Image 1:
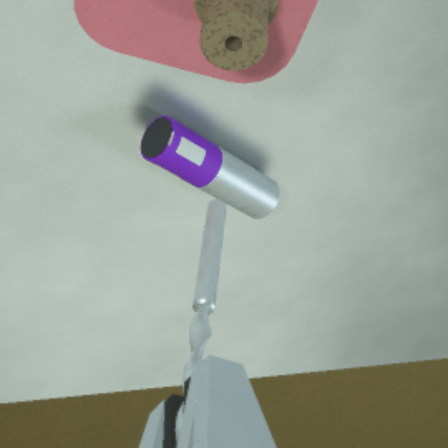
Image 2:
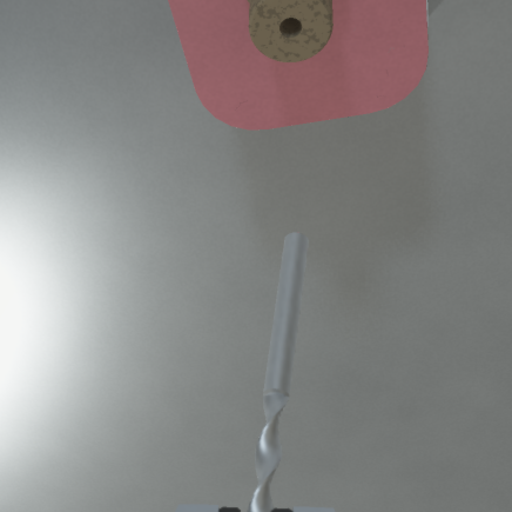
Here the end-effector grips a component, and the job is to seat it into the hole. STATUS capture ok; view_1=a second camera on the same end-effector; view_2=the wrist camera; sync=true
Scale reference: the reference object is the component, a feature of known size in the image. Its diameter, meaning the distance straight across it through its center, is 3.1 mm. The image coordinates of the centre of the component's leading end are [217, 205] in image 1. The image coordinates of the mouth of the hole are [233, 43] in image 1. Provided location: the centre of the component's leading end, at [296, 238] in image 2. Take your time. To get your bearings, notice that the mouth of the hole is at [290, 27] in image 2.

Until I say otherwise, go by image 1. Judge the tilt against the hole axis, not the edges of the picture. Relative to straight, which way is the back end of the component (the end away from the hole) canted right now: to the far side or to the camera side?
Camera side
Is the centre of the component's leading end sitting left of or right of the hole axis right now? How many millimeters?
left, 1 mm
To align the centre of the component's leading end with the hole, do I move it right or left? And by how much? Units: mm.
right, 1 mm
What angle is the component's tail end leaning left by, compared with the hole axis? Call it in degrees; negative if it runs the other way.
2
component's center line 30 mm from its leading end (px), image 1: [199, 342]
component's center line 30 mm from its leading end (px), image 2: [269, 446]
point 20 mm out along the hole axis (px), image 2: [291, 115]
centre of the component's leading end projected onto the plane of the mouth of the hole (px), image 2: [295, 31]
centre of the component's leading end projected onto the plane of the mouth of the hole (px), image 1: [228, 45]
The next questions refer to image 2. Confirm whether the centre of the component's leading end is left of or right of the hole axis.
right
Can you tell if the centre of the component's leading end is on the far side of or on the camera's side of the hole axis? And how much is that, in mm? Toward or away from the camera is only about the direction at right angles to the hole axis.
far side, 1 mm
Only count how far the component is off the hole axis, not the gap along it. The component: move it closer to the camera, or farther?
Closer
